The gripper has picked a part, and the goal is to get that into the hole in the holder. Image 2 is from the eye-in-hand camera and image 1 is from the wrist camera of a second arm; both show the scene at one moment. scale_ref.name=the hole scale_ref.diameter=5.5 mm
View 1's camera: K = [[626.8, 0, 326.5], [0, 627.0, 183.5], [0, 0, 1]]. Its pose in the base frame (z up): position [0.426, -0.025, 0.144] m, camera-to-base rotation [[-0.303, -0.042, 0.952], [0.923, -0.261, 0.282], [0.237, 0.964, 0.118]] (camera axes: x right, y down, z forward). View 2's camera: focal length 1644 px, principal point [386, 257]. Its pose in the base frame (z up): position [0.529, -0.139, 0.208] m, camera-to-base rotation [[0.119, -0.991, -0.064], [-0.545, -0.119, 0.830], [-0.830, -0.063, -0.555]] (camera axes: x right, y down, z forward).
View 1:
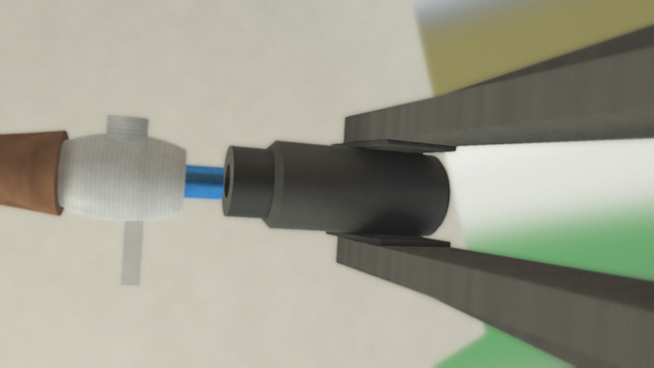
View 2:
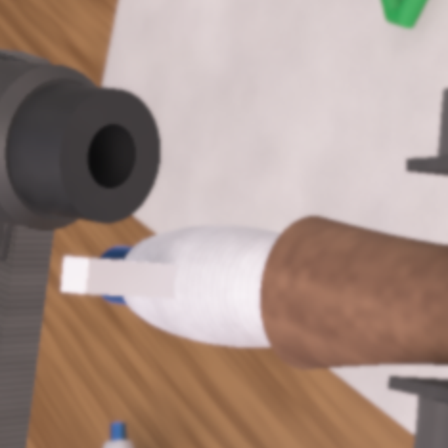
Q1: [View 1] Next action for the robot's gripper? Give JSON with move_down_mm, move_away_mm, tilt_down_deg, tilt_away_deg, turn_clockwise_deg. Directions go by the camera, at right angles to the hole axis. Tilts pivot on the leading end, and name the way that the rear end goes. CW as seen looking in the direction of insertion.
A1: {"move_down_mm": -0.4, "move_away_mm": 9.7, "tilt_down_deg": 0, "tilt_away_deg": -4, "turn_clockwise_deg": 0}
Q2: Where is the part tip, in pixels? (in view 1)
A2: [222, 183]
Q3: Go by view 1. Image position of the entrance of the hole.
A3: [227, 180]
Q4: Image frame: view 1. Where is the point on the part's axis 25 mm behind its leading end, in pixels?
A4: [34, 171]
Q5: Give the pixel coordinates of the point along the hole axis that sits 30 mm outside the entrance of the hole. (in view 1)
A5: [20, 165]
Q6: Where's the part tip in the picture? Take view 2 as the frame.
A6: [115, 274]
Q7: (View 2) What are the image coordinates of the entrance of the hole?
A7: [111, 156]
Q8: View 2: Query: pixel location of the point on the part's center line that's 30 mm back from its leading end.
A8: [402, 301]
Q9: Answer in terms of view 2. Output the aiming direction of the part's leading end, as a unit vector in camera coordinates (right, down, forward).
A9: [-0.79, -0.06, 0.61]
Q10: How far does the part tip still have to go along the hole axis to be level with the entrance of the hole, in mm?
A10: 2.1 mm
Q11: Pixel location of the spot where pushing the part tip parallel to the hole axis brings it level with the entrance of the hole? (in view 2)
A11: [98, 270]
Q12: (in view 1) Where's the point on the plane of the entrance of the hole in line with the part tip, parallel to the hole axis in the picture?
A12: [237, 184]
